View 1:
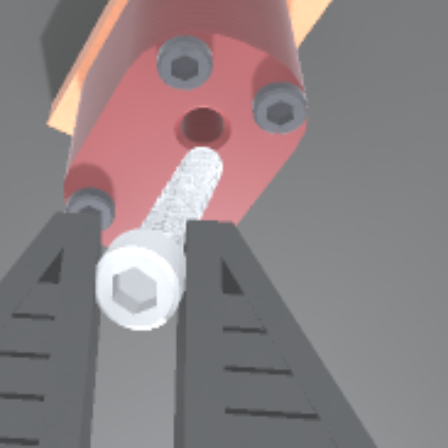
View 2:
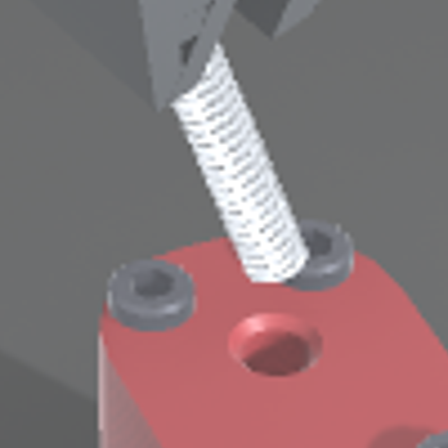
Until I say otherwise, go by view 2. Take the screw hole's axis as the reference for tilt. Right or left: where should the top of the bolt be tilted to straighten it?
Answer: right
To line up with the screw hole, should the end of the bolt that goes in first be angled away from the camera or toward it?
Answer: away
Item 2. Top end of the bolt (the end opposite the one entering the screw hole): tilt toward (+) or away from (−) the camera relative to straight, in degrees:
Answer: -2.6°
